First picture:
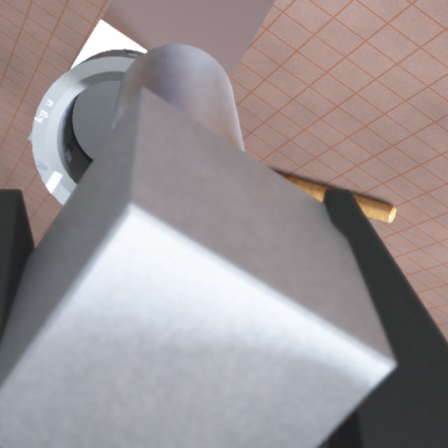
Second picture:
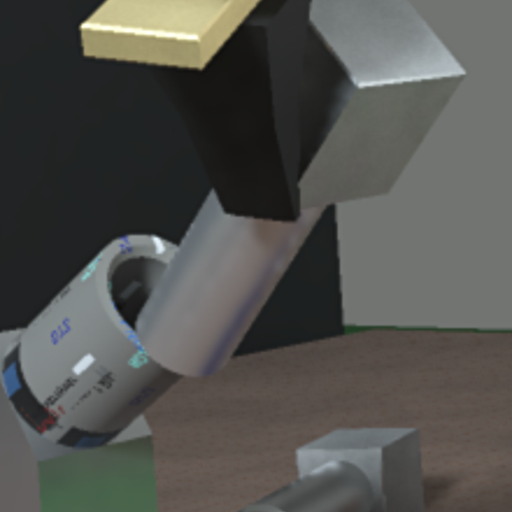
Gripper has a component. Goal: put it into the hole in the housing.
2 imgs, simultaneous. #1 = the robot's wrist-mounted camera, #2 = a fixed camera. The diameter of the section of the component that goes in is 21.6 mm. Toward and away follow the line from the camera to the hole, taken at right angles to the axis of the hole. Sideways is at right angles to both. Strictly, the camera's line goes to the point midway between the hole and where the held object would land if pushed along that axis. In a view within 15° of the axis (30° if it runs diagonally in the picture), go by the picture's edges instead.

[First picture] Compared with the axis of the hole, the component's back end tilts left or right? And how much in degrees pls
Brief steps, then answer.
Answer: Leading end at [175, 98]
50 mm back along its center line: [176, 205]
If it were straight, that would be at [185, 132]
The difference has a component of 9.0 px left
At about 7.34 px/mm, that's 9.0 / 7.34 = 1.2 mm
Its back end leans asin(1.2 / 50) = 1° that way, so its leading end points right
=> Left, 1°
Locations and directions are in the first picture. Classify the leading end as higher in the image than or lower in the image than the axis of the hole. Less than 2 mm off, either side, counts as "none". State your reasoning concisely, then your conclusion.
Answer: Leading end at [175, 98], hole at [116, 142]
Gap along the axis ≈ 3.7 mm
Pushed straight in, it lands at [174, 97]
Its miss has a component of 45.6 px toward the top of the picture
Scale that way ≈ 5.21 px/mm
Offset = 45.6 / 5.21 = 8.8 mm
=> Higher
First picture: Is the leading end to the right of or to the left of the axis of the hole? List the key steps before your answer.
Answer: Leading end at [175, 98], hole at [116, 142]
Gap along the axis ≈ 3.7 mm
Pushed straight in, it lands at [174, 97]
Its miss has a component of 59.1 px right
Scale that way ≈ 5.18 px/mm
Offset = 59.1 / 5.18 = 11.4 mm
=> Right
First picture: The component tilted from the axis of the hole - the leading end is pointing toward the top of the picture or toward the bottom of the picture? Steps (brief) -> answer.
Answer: Leading end at [175, 98]
50 mm back along its center line: [176, 205]
If it were straight, that would be at [185, 132]
The difference has a component of 74.0 px toward the bottom of the picture
At about 7.28 px/mm, that's 74.0 / 7.28 = 10.2 mm
Its back end leans asin(10.2 / 50) = 12° that way, so its leading end points toward the top of the picture
=> Up
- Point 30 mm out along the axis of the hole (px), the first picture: [109, 168]
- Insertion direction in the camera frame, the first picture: [-0.03, -0.28, 0.96]
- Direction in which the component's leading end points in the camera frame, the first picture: [0.00, -0.47, 0.88]
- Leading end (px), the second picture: [180, 343]
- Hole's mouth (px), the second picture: [161, 296]
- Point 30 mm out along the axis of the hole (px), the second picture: [237, 225]
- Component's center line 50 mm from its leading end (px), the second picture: [274, 188]
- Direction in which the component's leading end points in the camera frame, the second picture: [-0.52, 0.69, 0.51]
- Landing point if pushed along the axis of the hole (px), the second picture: [171, 352]
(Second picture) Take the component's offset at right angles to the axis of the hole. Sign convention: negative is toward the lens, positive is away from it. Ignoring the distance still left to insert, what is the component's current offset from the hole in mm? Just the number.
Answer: -10.0
